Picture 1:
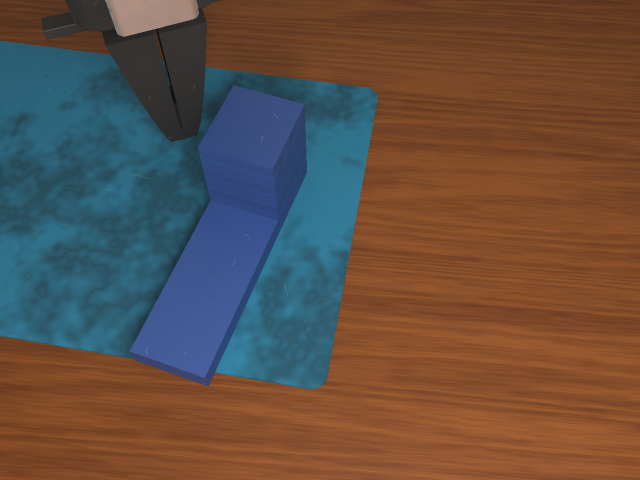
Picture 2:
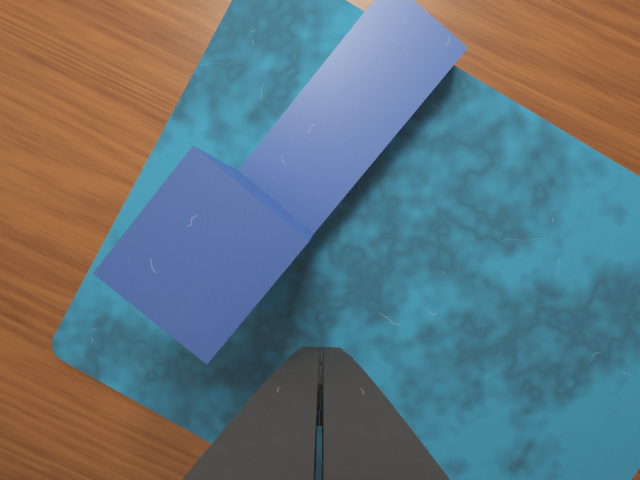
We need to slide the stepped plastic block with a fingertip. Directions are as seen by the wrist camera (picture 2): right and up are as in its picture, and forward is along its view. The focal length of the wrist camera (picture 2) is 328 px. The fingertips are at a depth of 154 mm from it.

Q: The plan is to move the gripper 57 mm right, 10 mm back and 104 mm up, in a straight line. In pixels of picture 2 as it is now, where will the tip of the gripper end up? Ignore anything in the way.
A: (449, 136)

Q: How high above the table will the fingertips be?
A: 15 mm

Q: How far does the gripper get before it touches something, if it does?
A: All the way

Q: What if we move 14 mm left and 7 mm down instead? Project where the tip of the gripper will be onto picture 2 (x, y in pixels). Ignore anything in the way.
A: (290, 379)
